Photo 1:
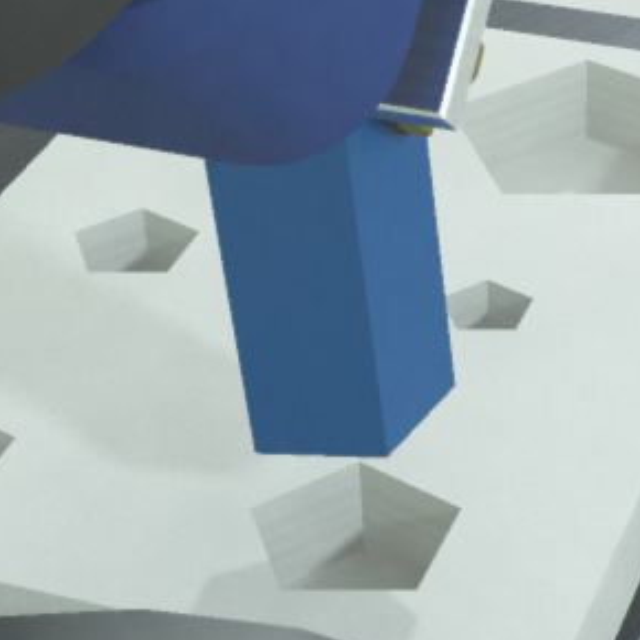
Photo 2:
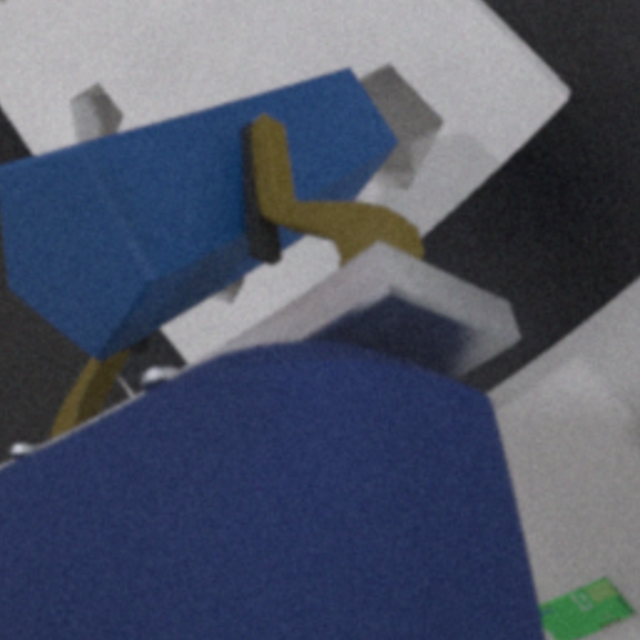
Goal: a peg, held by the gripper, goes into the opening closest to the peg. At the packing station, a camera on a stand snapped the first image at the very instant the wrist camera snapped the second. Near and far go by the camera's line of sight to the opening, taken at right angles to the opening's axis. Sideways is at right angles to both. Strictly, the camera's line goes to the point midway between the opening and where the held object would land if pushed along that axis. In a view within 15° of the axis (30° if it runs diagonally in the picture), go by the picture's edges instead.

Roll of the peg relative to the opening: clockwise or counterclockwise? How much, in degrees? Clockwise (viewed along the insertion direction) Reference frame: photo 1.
clockwise, 10 deg
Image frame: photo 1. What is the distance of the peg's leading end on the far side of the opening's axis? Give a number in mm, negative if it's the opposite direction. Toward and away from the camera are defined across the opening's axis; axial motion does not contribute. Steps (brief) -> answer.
Photo 1: leading end at (343, 406), opening at (353, 530)
Photo 2: leading end at (331, 135), opening at (378, 129)
Let g be the gap along the axis, d the offset away from photo 1's camera, and s the offset to the right in photo 1
s ≈ -0.6 mm
In photo 1 it looks 19.3 mm out along the axis: 0.77 g + 0.63 d = 19.3
In photo 2 it looks -4.1 mm across the axis (down is positive): -0.77 d - 0.64 s = -4.1
Solving: g = 20.3 mm, d = 5.8 mm
=> +5.8
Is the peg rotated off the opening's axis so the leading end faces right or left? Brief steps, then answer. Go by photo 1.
Leading end at (343, 406)
30 mm back along its center line: (319, 238)
If it were straight, that would be at (334, 243)
The difference has a component of 15.7 px left
At about 6.76 px/mm, that's 15.7 / 6.76 = 2.3 mm
Its back end leans asin(2.3 / 30) = 4° that way, so its leading end points right
=> right
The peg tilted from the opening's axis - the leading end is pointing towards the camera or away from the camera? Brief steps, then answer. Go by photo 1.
Leading end at (343, 406)
30 mm back along its center line: (319, 238)
If it were straight, that would be at (334, 243)
The difference has a component of 6.3 px away from the camera
At about 3.6 px/mm, that's 6.3 / 3.6 = 1.8 mm
Its back end leans asin(1.8 / 30) = 3° that way, so its leading end points towards the camera
=> towards
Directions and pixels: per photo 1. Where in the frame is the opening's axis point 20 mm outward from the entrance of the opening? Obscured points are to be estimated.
(348, 429)
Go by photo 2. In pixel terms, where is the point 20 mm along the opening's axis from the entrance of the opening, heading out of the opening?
(353, 143)
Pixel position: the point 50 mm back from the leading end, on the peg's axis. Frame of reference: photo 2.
(208, 190)
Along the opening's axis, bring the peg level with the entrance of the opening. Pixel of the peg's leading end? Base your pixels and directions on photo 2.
(359, 123)
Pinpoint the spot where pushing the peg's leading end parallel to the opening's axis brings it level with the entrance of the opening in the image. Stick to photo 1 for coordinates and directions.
(348, 507)
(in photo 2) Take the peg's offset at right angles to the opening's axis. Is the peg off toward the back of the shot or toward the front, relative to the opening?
Toward the back
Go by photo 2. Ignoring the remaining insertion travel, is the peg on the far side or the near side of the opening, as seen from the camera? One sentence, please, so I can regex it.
It is on the far side.
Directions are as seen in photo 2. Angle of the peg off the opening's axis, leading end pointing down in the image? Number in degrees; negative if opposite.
0
